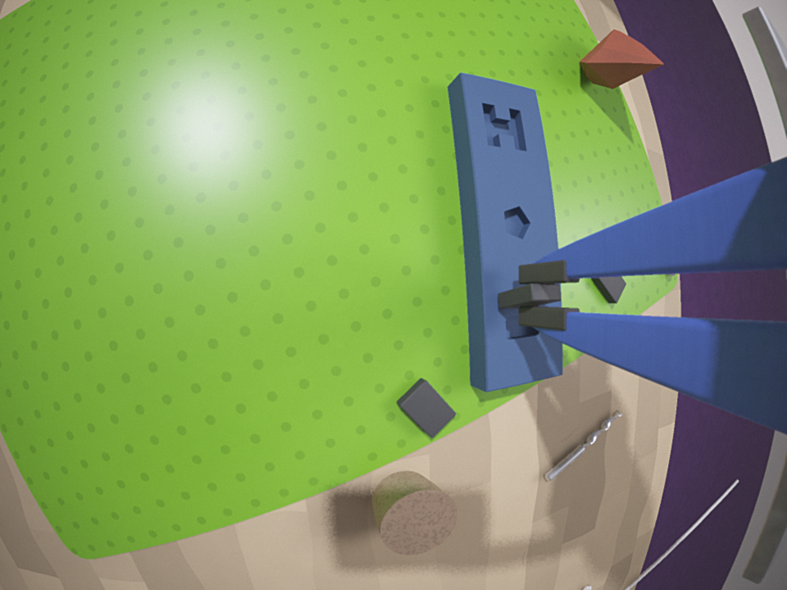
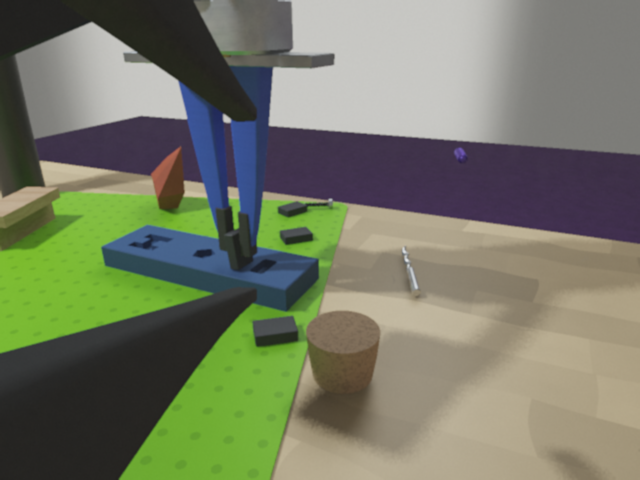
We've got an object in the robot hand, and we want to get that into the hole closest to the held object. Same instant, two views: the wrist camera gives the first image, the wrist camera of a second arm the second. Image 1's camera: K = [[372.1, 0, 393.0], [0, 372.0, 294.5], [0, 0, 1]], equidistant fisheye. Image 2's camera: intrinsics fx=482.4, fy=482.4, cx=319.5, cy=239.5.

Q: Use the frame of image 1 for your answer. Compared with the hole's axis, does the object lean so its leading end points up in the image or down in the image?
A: Down
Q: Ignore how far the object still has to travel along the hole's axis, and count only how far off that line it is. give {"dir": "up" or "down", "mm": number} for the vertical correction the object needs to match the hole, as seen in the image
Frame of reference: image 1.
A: {"dir": "down", "mm": 11.0}
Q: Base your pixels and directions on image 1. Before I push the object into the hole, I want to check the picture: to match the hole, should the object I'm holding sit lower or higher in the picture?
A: lower
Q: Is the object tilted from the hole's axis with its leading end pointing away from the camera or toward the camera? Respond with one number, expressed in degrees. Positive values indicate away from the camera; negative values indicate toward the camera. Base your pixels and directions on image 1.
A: -2
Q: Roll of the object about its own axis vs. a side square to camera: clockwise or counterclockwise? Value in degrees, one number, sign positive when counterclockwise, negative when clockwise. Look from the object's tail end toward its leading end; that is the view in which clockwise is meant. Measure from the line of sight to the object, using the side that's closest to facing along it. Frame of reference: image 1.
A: -10
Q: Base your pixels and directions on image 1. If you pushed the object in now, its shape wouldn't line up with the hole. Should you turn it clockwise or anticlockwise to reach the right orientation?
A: Turn it anticlockwise.
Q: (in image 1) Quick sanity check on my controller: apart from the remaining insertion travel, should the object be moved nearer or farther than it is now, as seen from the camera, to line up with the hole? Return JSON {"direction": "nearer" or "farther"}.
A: {"direction": "farther"}
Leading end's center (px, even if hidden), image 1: [512, 300]
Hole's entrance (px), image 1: [523, 326]
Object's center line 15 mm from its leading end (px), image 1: [533, 295]
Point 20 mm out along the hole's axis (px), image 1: [551, 329]
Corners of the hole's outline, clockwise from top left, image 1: [505, 316], [539, 312], [539, 335], [506, 340]
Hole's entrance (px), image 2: [263, 266]
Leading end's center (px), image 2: [242, 265]
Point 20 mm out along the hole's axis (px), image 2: [261, 238]
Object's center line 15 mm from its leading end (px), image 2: [238, 243]
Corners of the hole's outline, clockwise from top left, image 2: [248, 271], [264, 258], [278, 261], [262, 274]
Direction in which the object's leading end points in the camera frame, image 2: [0.13, 0.95, 0.30]
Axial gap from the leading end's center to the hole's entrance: 0.9 mm
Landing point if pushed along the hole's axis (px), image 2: [242, 266]
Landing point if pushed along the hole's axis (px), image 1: [511, 300]
